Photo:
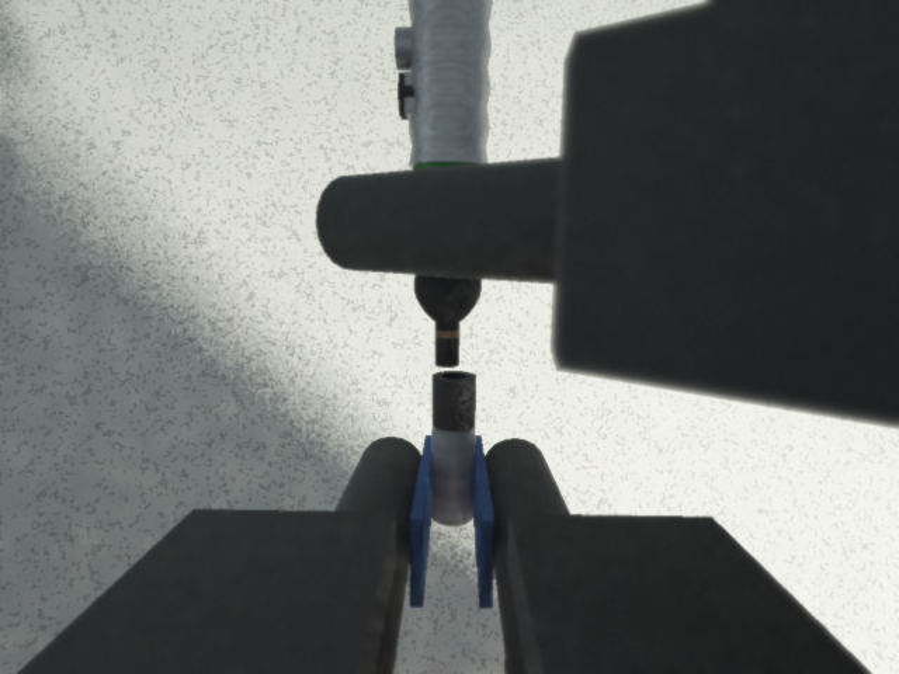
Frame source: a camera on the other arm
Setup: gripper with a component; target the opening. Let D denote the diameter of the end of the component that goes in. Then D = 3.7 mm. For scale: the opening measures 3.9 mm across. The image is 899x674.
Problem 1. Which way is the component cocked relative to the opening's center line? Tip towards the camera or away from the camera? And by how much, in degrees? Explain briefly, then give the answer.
Tip at [447, 365]
30 mm back along its center line: [448, 154]
If it were straight, that would be at [449, 154]
The difference has a component of 0.3 px away from the camera
At about 1.11 px/mm, that's 0.3 / 1.11 = 0.3 mm
Its rear end leans asin(0.3 / 30) = 1° that way, so its tip points towards the camera
Answer: Towards, 1 degree
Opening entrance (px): [454, 376]
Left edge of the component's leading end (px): [434, 365]
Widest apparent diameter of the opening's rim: 25 px
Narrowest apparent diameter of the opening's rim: 6 px
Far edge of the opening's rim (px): [454, 372]
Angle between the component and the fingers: 90 degrees
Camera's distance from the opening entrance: 8.3 cm
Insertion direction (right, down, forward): [-0.01, 0.98, 0.20]
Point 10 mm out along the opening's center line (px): [454, 312]
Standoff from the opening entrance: 2.4 mm
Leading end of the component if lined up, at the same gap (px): [454, 361]
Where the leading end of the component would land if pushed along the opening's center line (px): [446, 380]
